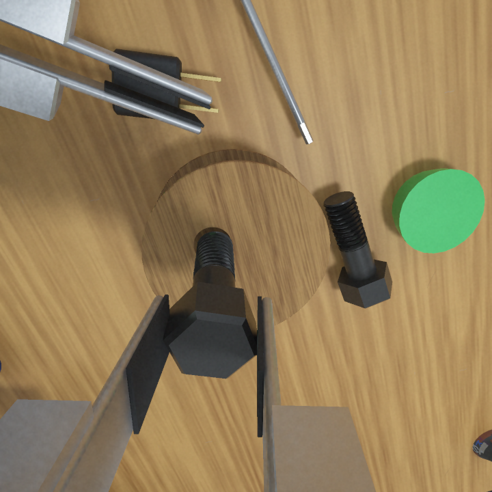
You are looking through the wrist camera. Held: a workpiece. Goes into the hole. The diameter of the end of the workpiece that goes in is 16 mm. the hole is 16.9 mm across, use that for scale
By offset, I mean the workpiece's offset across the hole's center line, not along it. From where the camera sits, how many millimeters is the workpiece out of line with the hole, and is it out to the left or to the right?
1 mm, to the right

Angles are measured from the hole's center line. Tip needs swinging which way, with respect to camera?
Away from the camera.

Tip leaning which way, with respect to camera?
Toward the camera.
